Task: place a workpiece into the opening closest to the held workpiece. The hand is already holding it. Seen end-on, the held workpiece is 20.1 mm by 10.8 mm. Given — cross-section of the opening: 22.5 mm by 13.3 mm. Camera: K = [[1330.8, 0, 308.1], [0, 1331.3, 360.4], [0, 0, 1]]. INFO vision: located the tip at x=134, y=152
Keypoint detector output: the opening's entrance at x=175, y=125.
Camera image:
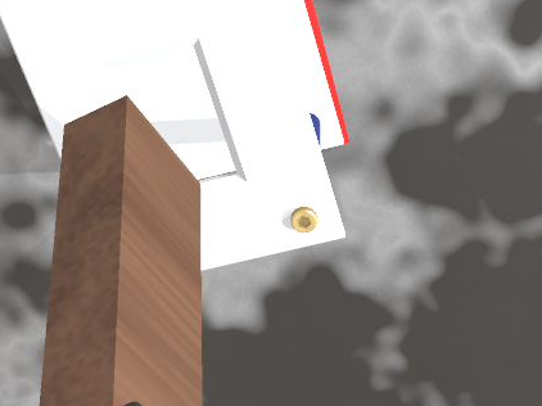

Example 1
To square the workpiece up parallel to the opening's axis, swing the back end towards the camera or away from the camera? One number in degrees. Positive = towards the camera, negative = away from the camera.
14
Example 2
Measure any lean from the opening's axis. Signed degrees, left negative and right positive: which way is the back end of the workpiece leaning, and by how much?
+8°
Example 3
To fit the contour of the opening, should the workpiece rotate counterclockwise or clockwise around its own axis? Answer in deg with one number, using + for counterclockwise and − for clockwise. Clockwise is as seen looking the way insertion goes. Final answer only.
-13
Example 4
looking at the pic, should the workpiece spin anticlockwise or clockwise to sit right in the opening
clockwise
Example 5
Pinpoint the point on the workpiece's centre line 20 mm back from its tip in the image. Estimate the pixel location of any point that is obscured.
x=130, y=249
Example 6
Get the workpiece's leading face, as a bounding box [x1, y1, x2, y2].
[70, 96, 194, 202]
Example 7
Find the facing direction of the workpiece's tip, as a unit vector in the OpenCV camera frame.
[-0.06, -0.78, 0.63]
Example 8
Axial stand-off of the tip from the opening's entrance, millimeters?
12.0 mm
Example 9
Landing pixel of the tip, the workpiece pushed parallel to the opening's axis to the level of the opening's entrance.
x=143, y=117
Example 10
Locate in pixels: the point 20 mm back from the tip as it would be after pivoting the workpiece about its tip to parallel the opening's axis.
x=116, y=218
